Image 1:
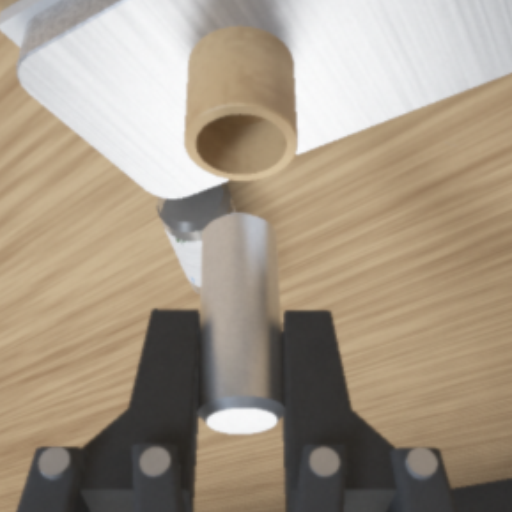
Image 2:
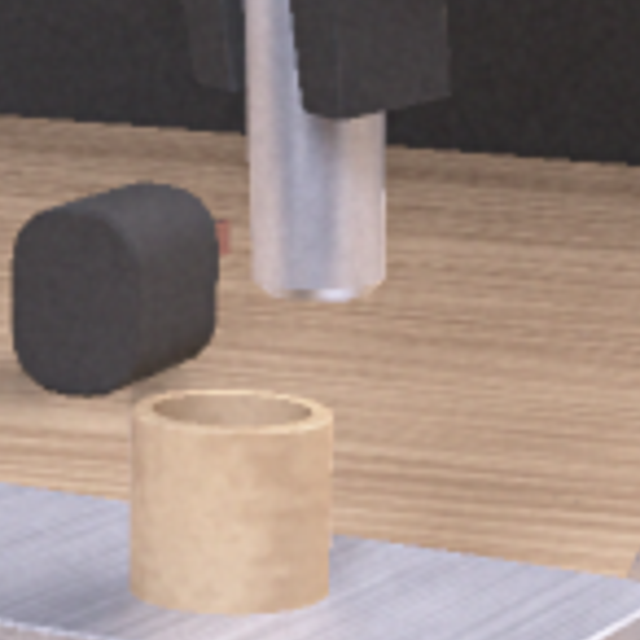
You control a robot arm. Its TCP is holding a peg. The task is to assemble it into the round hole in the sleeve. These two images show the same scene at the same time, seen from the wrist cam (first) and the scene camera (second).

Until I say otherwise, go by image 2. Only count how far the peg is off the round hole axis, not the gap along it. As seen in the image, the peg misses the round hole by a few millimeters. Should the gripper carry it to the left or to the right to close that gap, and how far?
To the left, 9.9 mm
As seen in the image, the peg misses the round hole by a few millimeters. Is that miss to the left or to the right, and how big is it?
To the right, 9.9 mm
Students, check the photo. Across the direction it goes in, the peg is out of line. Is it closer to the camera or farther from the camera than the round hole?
Farther
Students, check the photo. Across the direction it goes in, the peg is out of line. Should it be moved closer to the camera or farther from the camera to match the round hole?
Closer
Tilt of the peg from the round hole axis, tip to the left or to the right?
right
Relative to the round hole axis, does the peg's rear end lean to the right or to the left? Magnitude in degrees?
left, 3 degrees
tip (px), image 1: (239, 231)
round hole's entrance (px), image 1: (241, 146)
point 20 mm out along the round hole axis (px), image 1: (241, 227)
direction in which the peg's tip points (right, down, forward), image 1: [-0.03, -0.85, 0.52]
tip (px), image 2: (319, 291)
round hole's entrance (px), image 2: (232, 409)
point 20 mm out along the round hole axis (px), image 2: (235, 239)
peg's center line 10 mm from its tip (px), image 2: (317, 206)
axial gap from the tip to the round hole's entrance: 13.4 mm
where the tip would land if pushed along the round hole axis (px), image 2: (316, 403)
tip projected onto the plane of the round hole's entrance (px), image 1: (239, 180)
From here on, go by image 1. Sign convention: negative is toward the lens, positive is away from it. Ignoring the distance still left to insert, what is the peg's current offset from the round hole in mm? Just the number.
11.2
